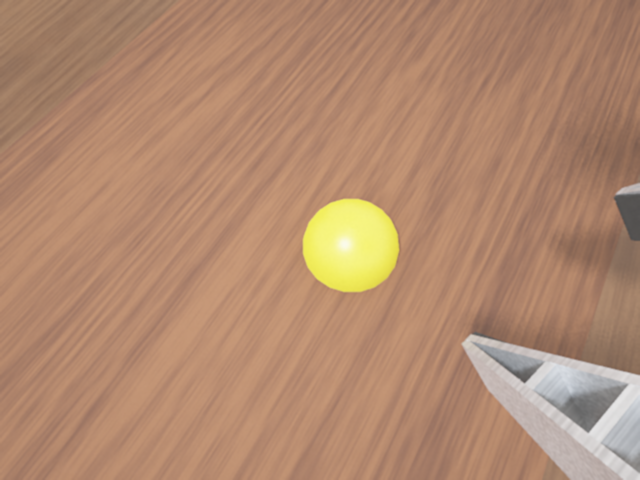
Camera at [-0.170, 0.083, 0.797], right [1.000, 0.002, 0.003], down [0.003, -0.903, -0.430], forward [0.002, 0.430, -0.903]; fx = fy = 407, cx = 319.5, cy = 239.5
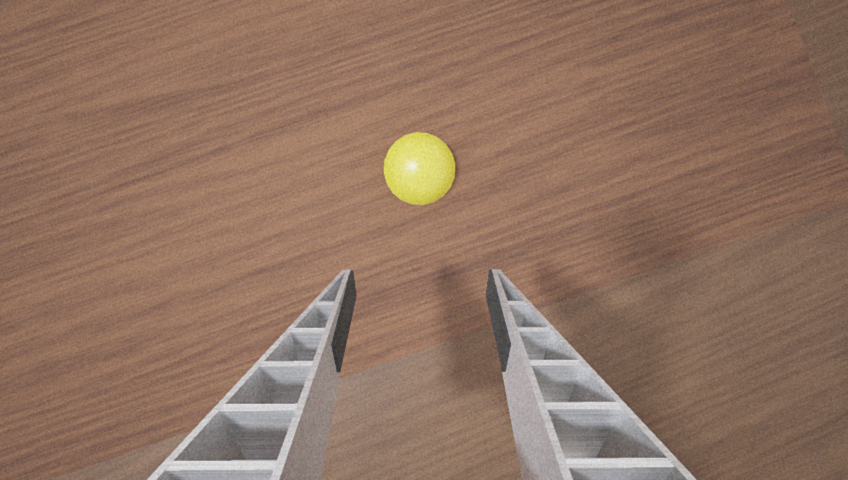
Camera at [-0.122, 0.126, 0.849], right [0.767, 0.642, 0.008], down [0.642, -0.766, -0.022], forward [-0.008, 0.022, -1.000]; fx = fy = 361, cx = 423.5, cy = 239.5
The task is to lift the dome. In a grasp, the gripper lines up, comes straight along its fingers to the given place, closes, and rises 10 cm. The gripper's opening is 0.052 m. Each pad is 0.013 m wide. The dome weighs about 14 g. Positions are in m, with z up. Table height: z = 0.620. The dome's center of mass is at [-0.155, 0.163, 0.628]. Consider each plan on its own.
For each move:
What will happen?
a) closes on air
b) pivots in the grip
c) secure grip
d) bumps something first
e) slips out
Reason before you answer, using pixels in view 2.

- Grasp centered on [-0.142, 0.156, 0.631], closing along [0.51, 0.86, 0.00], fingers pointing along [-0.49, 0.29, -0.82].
Open fingertips: [387, 203] and [468, 174]
Their height above the table: 0.011 m
Way in: clear.
The fingers overlap it by 0.005 m from their tips.
They meet a corner or a slope.
That's too steep for friction to hold.
Answer: e

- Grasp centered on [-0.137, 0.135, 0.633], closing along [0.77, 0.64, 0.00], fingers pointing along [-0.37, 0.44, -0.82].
Open fingertips: [368, 219] and [454, 219]
Their height above the table: 0.013 m
Way in: clear.
Between the pads: nothing. They close 0.011 m short of it.
Answer: a
